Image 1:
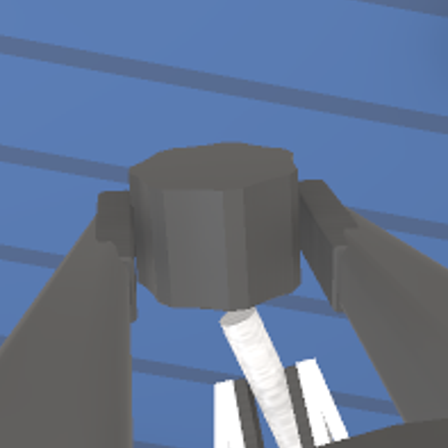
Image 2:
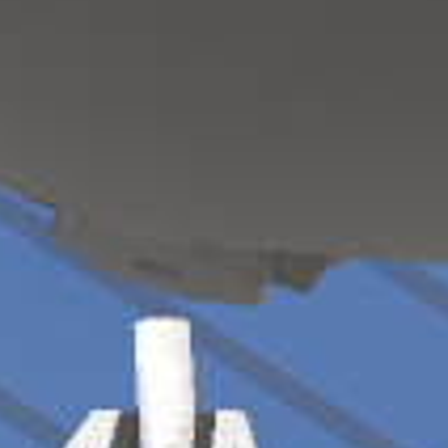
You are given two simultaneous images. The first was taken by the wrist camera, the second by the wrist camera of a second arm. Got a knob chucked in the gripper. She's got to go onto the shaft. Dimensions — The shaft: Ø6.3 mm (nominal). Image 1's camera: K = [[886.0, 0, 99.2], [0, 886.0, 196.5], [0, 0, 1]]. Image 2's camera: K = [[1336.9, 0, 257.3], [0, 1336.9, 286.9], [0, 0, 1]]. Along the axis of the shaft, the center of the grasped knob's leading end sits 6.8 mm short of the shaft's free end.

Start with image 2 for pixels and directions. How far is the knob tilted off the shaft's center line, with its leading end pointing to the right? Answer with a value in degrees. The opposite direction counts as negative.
-20.3
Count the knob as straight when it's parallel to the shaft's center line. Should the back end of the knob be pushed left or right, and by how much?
Left, 20.3°
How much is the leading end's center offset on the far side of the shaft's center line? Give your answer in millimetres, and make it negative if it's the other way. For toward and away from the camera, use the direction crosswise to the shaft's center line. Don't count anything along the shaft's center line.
1.2
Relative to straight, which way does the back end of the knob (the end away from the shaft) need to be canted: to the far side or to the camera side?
Far side
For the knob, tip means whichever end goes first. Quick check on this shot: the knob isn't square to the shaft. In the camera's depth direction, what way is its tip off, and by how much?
Away from the camera, 1.6°
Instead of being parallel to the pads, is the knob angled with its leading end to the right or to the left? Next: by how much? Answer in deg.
Hard to tell from this view: probably between 23.0° left and 7.0° right. I'd look again from closer, or from another side.
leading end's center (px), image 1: (220, 277)
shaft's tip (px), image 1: (237, 315)
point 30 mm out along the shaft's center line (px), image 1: (160, 152)
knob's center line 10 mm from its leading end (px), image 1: (216, 219)
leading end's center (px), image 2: (157, 269)
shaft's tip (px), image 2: (161, 324)
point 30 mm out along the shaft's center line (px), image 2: (146, 79)
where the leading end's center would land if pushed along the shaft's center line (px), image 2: (161, 326)
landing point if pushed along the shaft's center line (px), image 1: (236, 312)
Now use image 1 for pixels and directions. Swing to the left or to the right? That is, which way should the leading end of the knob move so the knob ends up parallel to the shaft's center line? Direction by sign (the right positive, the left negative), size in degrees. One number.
19.9
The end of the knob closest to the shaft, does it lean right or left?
It leans left.
